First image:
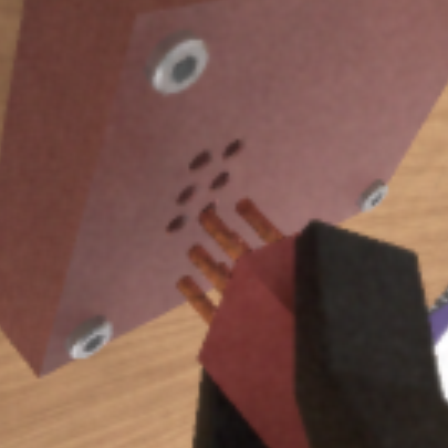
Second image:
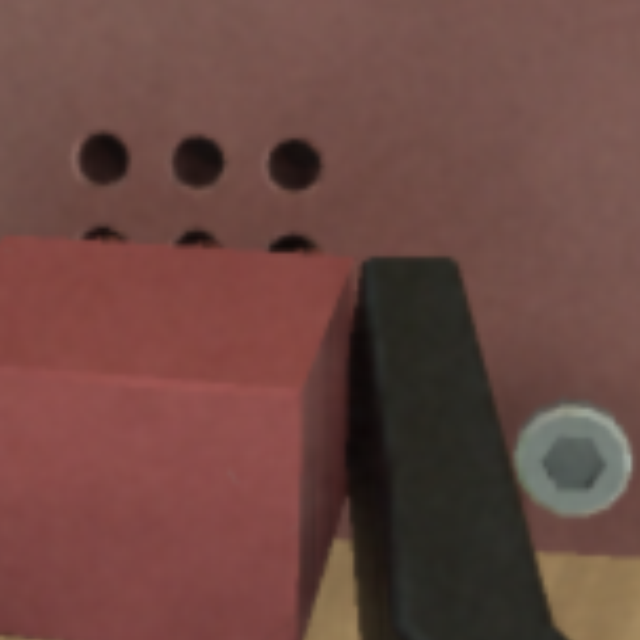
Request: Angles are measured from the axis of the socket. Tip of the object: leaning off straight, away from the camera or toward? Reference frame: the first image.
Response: Away
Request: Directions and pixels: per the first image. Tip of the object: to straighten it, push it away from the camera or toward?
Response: Toward
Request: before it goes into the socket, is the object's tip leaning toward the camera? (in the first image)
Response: no
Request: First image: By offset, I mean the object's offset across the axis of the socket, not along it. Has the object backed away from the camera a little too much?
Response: No
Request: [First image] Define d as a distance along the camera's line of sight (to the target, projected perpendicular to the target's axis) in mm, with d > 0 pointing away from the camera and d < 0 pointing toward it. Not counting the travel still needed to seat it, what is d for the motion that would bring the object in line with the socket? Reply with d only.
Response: 1.4
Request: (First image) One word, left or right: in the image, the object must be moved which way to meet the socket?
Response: right
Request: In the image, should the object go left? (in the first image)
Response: No
